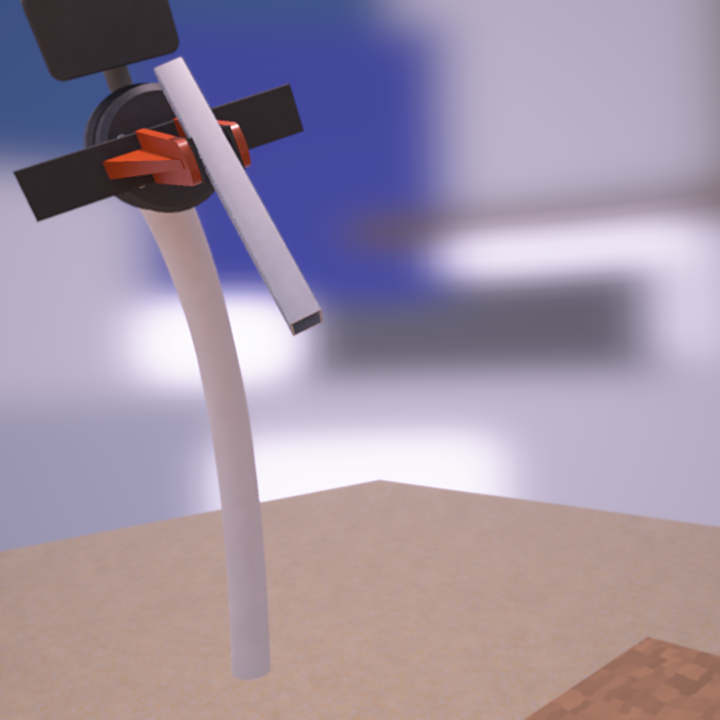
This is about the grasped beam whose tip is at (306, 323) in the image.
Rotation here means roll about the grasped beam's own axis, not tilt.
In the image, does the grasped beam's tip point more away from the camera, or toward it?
toward
